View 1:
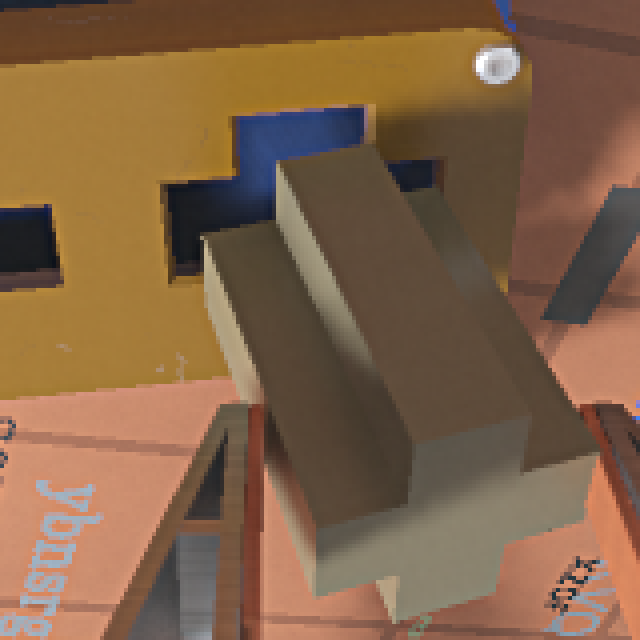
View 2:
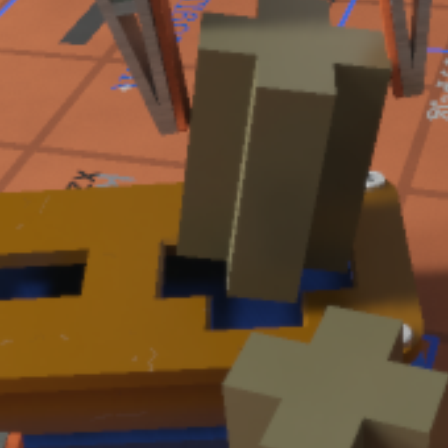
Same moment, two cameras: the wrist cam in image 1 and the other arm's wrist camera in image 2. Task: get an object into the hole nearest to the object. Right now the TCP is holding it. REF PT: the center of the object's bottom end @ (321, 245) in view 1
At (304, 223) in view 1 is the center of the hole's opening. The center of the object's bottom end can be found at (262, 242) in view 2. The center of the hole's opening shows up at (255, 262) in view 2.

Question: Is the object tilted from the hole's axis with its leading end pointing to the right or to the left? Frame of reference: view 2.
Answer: Left
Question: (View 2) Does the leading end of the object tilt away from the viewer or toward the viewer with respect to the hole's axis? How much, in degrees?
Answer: 3 degrees away
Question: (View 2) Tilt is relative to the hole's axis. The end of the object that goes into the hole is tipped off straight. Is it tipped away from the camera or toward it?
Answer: away
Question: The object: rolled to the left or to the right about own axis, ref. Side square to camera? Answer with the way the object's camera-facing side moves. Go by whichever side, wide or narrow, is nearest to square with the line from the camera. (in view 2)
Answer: Right
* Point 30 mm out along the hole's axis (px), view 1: (336, 374)
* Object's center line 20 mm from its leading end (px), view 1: (370, 345)
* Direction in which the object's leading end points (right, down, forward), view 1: [-0.30, -0.59, 0.75]
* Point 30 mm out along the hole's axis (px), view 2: (245, 142)
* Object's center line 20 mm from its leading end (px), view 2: (274, 165)
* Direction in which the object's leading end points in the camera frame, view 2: [-0.10, 0.80, 0.59]
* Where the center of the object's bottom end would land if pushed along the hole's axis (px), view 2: (263, 261)
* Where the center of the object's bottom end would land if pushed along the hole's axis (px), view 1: (316, 222)
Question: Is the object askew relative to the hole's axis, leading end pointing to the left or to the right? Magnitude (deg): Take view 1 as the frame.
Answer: 10 degrees left
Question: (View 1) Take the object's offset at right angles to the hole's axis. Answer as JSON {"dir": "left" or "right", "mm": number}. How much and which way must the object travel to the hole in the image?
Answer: {"dir": "left", "mm": 1.7}
